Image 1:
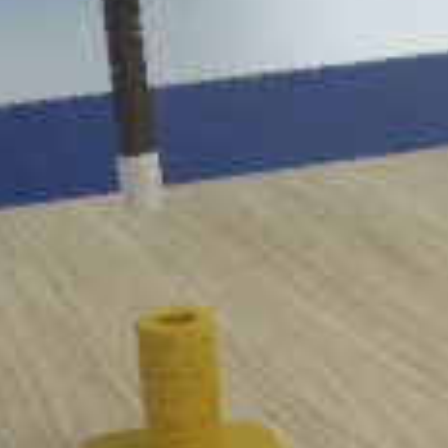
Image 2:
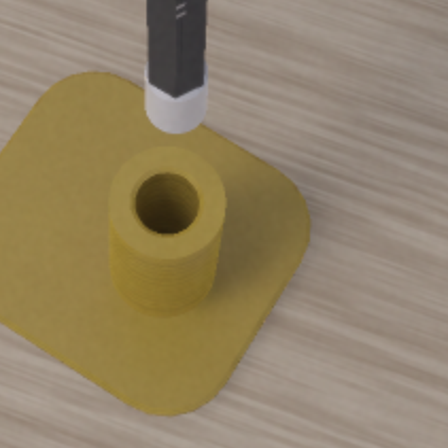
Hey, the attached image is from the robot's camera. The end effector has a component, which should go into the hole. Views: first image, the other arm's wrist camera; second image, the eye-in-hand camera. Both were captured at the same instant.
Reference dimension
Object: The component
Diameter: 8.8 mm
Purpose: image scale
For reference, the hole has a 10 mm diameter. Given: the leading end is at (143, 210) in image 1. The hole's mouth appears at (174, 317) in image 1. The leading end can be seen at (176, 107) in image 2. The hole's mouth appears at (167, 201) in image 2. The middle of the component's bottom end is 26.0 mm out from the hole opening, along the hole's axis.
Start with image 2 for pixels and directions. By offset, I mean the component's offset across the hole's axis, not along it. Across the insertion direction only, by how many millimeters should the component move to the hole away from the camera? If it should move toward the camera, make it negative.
-5.5 mm
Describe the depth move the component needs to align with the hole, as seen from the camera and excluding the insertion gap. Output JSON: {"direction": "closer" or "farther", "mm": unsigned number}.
{"direction": "closer", "mm": 5.5}
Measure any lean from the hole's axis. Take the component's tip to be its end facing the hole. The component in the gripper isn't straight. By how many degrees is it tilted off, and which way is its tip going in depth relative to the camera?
2°, tip toward the camera
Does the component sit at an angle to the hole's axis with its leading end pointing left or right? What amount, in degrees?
1° right
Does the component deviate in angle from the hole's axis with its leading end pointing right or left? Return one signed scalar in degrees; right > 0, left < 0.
1
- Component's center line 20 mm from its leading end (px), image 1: (133, 120)
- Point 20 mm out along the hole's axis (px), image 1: (167, 232)
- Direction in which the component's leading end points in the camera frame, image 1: [0.09, 0.90, 0.42]
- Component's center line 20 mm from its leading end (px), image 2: (176, 48)
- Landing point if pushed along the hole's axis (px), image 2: (171, 168)
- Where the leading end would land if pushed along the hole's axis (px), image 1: (153, 322)
